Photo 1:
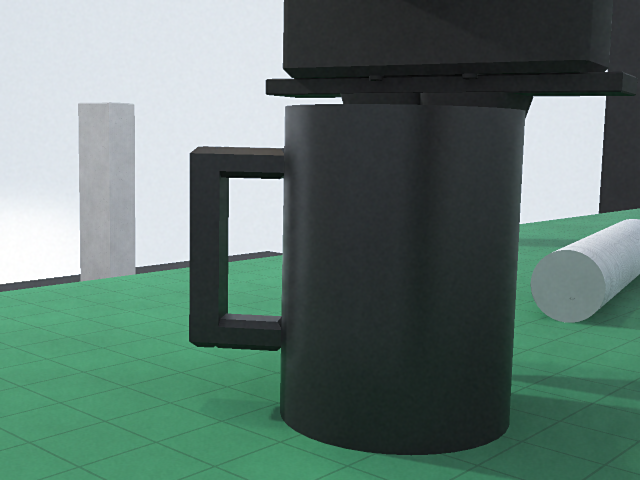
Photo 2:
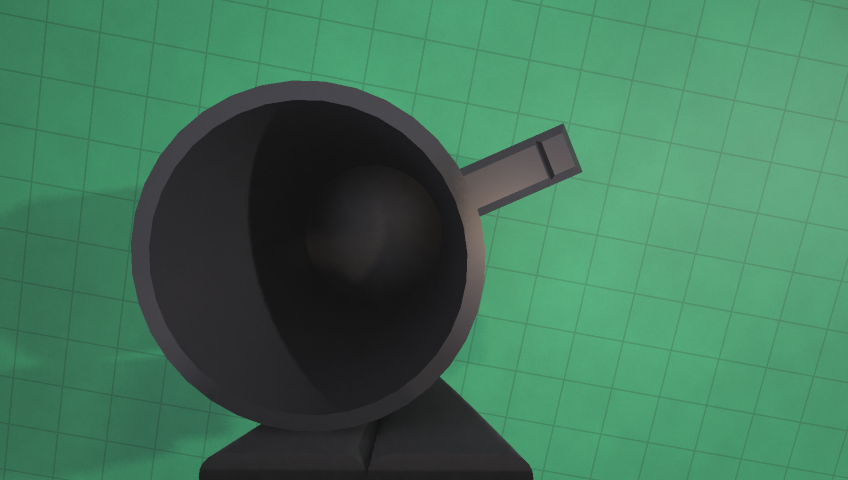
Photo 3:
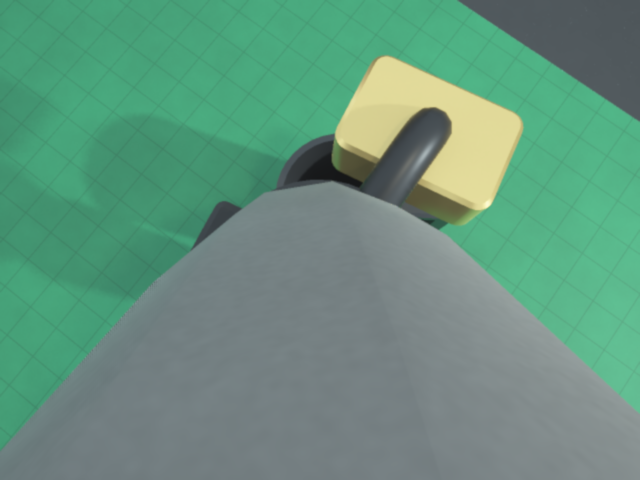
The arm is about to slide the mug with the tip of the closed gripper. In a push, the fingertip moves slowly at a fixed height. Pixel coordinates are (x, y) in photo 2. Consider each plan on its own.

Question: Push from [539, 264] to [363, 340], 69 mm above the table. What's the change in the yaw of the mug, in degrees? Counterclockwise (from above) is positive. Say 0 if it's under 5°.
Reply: -42

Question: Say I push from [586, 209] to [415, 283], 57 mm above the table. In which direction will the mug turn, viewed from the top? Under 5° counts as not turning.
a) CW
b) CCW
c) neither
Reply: a
